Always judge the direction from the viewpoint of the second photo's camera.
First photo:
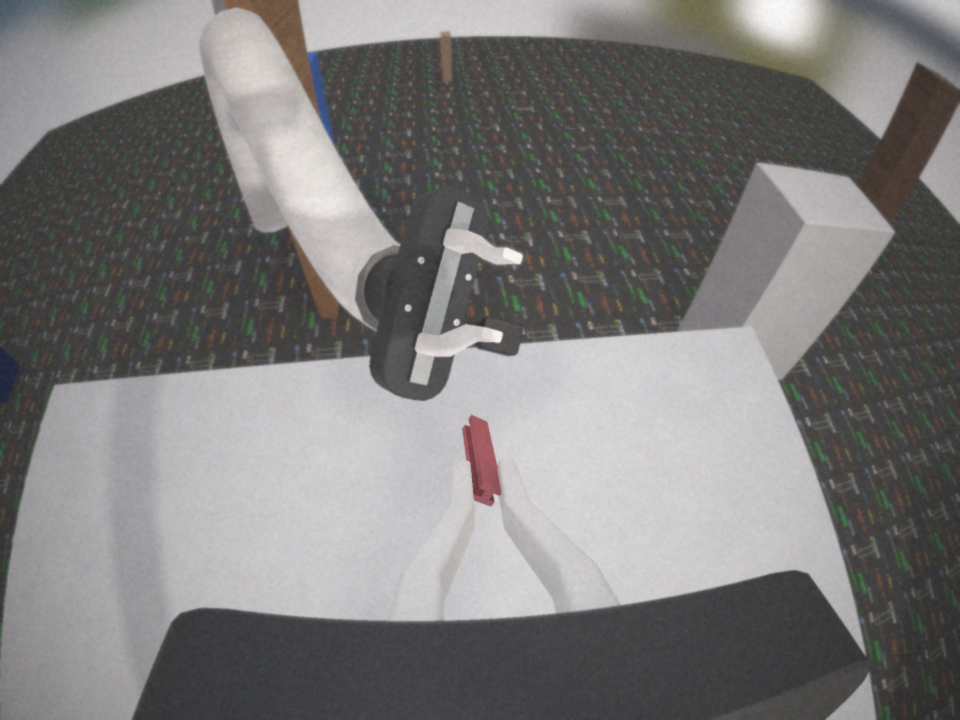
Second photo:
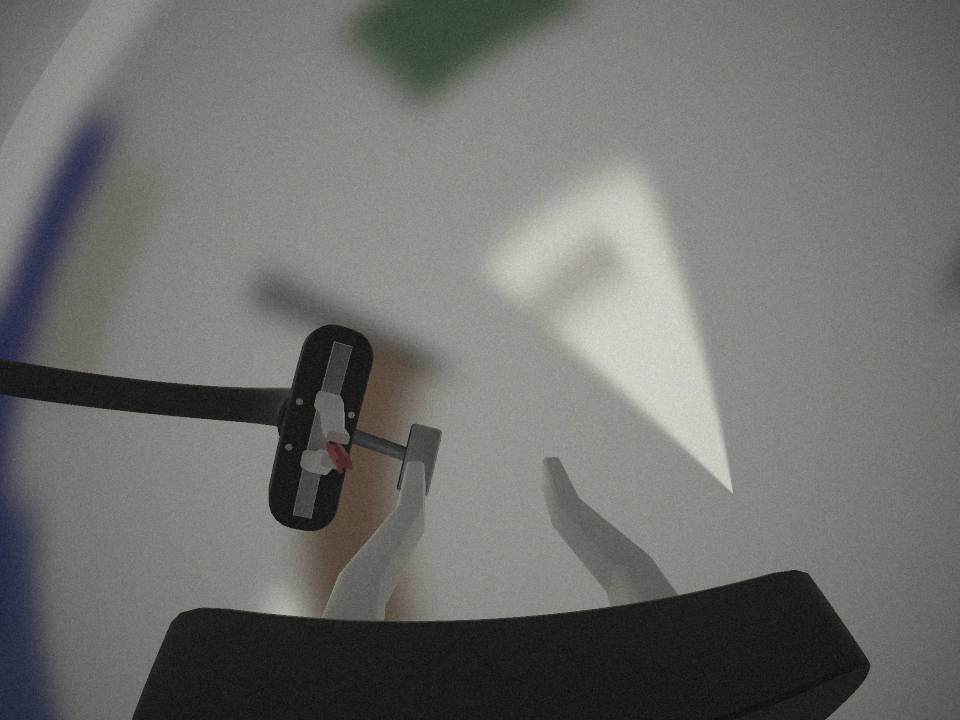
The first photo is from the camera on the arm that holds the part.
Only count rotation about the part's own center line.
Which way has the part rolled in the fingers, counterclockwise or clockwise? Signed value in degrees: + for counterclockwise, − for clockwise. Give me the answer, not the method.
29.3
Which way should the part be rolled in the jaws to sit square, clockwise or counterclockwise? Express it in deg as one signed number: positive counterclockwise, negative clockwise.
-29.3
